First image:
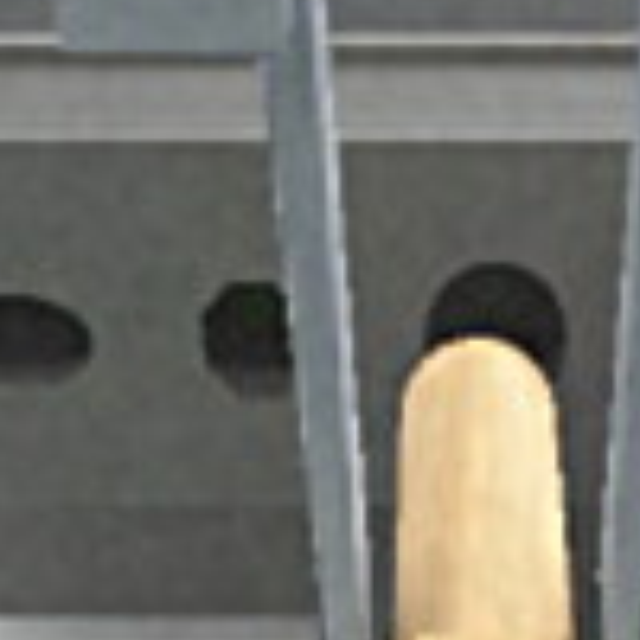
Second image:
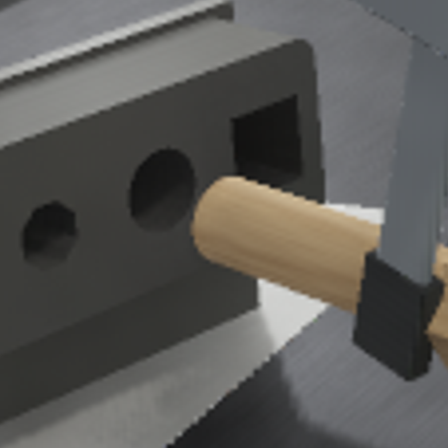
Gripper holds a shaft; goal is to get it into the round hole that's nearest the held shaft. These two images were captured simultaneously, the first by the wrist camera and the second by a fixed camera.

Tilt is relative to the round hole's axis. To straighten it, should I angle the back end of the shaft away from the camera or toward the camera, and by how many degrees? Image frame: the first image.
Toward the camera, 2 degrees

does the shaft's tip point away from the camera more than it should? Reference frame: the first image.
no

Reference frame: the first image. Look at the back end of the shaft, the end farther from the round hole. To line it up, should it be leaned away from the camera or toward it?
Toward it

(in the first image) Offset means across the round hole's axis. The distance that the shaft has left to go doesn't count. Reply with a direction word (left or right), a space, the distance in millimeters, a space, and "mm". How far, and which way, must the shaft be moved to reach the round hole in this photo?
right 2 mm
